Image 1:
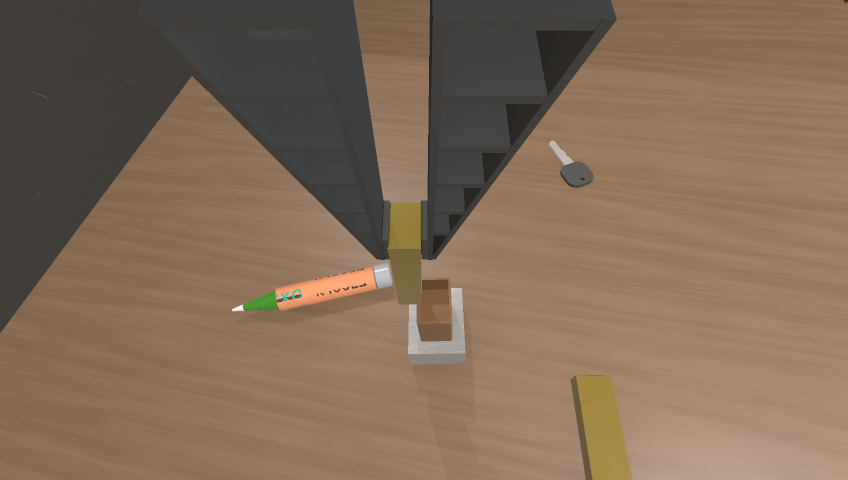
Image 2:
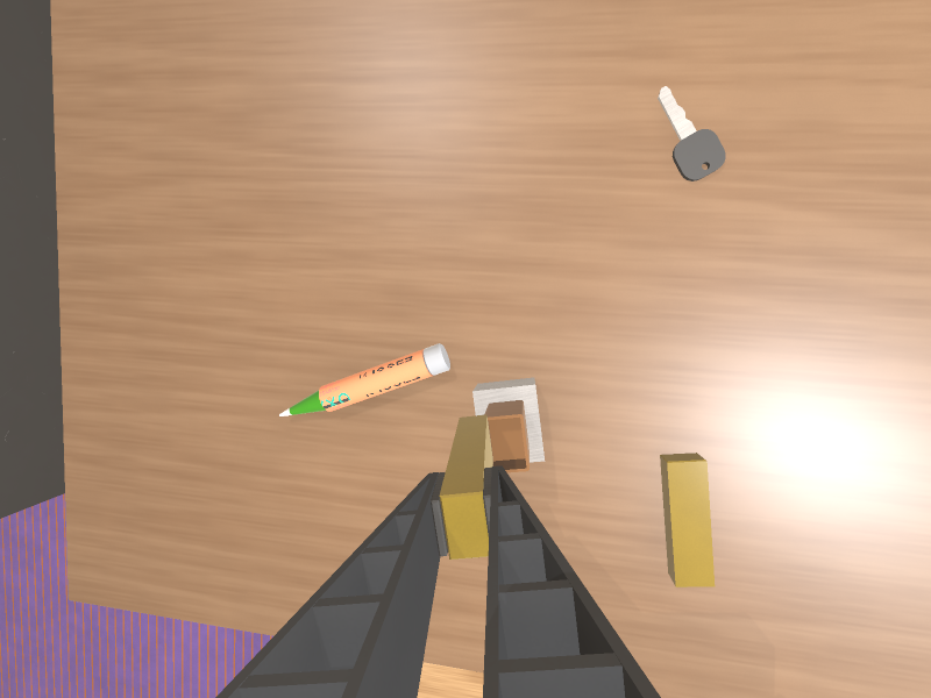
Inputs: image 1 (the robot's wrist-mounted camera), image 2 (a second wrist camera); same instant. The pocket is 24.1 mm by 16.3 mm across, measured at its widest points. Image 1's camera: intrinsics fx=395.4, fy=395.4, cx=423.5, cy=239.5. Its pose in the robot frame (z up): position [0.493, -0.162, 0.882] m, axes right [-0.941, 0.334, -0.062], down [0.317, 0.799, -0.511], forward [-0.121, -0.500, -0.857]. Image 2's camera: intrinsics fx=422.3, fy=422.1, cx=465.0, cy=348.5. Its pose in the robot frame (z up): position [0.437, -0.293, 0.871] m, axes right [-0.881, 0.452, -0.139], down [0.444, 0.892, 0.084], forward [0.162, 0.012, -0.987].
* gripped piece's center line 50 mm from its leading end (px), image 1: [407, 248]
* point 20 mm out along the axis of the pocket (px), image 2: [503, 459]
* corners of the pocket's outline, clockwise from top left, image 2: [485, 420], [520, 417], [526, 468], [491, 471]
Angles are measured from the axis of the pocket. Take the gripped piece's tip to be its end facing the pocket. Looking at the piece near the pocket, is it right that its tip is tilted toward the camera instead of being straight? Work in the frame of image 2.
Yes
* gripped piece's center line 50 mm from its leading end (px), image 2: [470, 490]
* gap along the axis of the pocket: 0.5 cm
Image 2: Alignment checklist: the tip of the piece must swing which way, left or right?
right
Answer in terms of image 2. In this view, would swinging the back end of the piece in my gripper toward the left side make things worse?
No
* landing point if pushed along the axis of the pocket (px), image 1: [411, 290]
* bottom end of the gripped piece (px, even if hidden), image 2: [476, 437]
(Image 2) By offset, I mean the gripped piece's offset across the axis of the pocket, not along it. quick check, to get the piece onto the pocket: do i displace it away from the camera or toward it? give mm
away from the camera, 1 mm
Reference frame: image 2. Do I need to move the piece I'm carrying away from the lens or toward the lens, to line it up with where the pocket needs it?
I need to move it away from the lens.
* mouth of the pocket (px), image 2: [505, 444]
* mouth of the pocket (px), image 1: [433, 299]
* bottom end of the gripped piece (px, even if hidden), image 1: [410, 286]
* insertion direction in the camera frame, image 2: [0.14, -0.08, 0.99]
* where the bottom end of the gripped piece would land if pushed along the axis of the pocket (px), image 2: [477, 434]
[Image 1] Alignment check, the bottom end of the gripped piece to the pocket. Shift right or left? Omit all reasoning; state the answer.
right
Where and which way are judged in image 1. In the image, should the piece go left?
No
